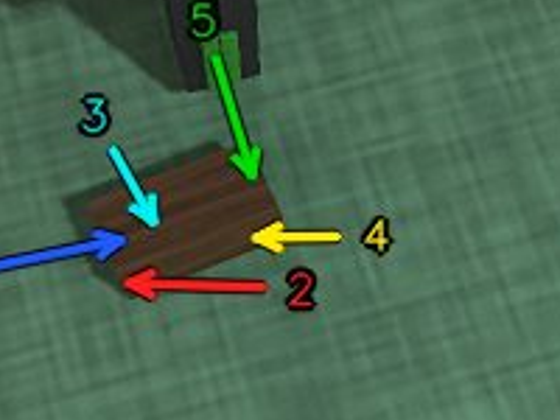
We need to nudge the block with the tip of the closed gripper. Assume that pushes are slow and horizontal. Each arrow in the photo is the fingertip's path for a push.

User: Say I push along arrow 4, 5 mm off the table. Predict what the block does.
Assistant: It slides along with almost no turn.
